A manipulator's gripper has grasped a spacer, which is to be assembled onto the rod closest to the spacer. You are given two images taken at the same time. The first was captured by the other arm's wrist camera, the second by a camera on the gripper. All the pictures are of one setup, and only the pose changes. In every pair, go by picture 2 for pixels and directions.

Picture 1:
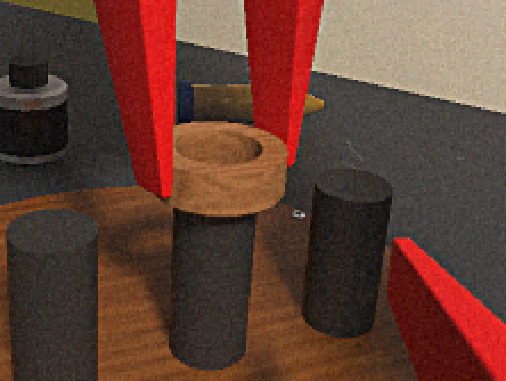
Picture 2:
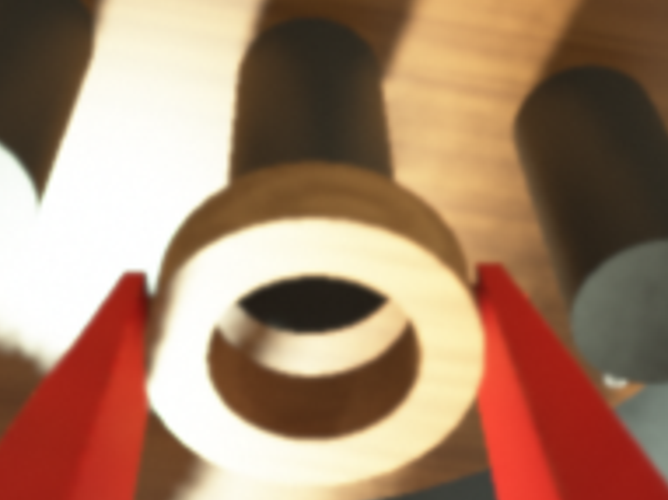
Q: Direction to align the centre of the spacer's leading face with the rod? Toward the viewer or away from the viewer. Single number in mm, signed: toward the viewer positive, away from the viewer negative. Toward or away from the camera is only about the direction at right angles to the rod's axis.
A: 0

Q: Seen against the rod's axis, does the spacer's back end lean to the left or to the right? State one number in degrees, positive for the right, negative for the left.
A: 0

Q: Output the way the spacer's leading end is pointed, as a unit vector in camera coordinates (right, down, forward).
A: [-0.01, -0.45, 0.89]

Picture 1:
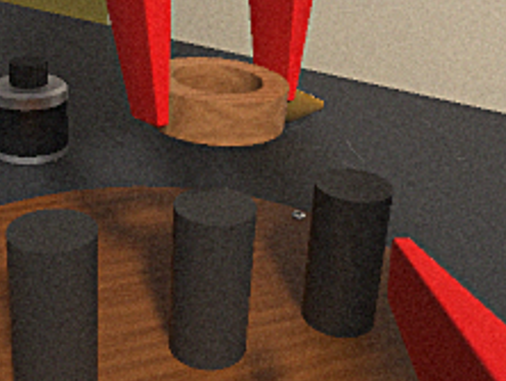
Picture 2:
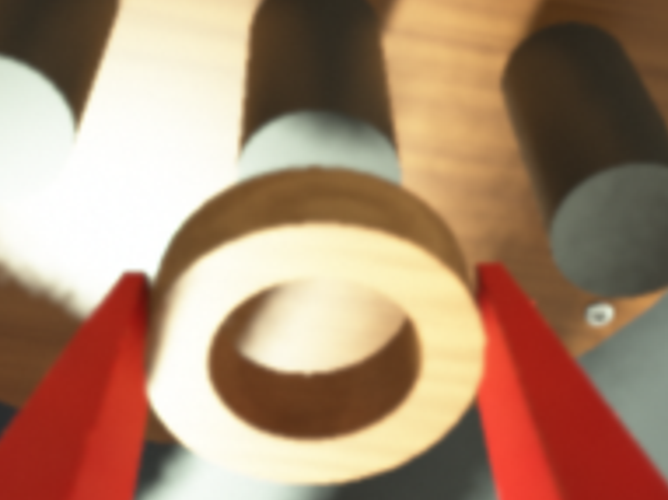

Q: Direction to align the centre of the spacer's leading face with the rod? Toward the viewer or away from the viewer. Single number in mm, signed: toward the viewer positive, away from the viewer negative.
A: -1

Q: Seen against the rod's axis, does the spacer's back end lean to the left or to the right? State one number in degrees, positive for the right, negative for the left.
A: 2

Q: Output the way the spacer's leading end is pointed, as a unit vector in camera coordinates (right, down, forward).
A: [-0.05, -0.47, 0.88]
